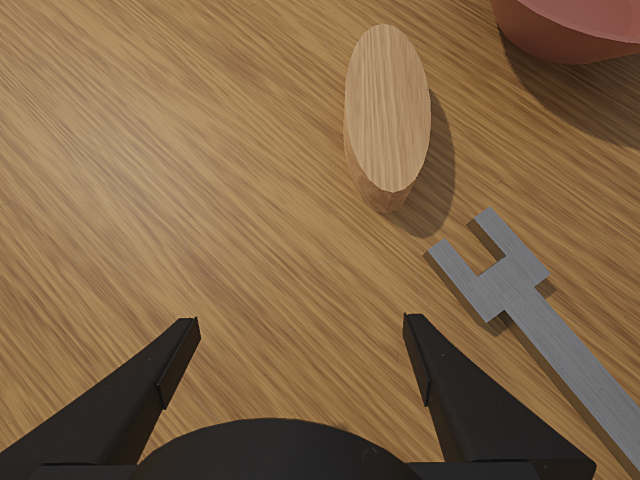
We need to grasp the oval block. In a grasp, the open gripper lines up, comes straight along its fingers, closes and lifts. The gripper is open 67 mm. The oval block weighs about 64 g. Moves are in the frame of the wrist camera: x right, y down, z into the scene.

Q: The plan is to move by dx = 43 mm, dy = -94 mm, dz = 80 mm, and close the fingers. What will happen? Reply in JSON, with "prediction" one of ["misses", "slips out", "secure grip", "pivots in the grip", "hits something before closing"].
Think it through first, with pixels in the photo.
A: Open fingertips: (324, 122) and (447, 119)
Their height above the table: 21 mm
Way in: clear.
The fingers overlap it by 14 mm from their tips.
Width at the pads: 44 mm
Once gripped, the pads press on it head-on.
Weight: about 64 g
Center of mass: (383, 117)
The pads can hold that.
Answer: {"prediction": "secure grip"}
